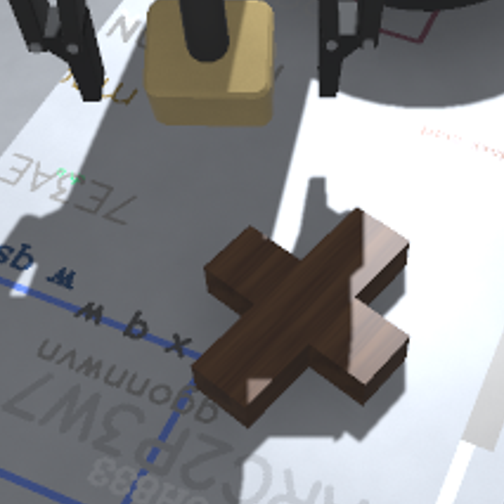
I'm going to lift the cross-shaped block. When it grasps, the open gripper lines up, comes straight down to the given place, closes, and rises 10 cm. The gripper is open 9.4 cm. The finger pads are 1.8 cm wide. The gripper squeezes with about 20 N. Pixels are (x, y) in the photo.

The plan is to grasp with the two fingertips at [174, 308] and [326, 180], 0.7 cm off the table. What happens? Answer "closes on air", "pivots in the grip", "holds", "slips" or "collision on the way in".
holds
